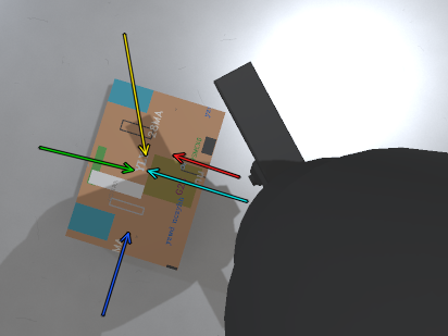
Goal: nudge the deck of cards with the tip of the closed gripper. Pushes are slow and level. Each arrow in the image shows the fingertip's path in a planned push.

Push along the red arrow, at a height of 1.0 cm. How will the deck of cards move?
It slides, and turns counterclockwise by about 25° (seen from above).
